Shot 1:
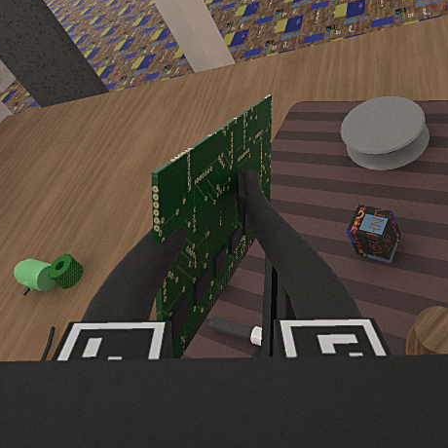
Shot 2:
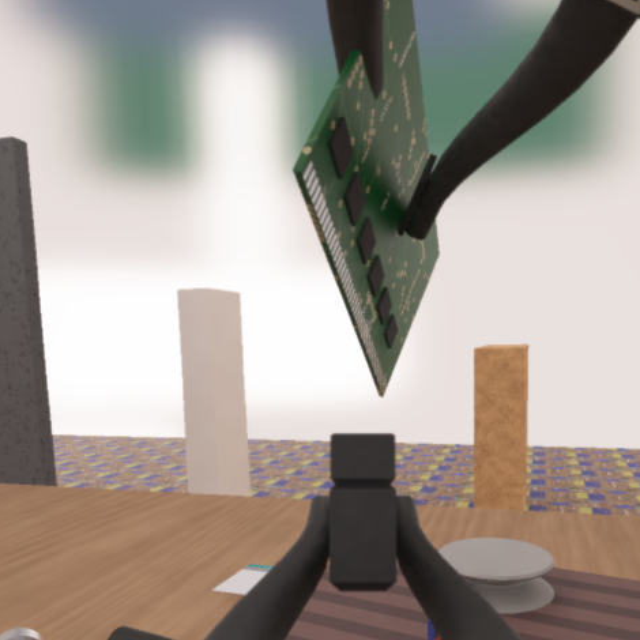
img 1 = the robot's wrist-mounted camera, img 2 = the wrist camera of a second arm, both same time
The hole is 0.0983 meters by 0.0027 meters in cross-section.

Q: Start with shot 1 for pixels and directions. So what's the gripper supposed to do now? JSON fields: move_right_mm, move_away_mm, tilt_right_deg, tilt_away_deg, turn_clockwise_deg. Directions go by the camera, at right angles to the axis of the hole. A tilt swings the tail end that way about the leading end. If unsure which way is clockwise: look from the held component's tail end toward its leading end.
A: {"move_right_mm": 3.5, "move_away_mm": 0.9, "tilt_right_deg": -23, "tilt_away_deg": 0, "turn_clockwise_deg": -12}

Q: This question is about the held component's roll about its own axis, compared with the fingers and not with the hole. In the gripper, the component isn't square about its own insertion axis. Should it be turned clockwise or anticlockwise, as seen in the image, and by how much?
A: anticlockwise, 21°
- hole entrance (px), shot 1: (273, 343)
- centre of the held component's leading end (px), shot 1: (230, 276)
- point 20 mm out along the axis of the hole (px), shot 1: (253, 302)
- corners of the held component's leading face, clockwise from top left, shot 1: (264, 218), (268, 219), (169, 376), (163, 375)
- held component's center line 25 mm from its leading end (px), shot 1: (230, 208)
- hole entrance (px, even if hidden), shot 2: (362, 462)
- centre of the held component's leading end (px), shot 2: (350, 317)
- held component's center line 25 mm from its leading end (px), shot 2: (386, 233)
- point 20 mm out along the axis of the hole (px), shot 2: (362, 379)
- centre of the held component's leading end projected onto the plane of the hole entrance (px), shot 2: (350, 461)
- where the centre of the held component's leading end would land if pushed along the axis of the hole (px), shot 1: (265, 349)

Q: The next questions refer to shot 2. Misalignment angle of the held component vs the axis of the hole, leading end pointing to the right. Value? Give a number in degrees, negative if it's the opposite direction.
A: -21

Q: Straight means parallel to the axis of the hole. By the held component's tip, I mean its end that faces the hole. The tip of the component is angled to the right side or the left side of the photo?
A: It is angled to the left side.
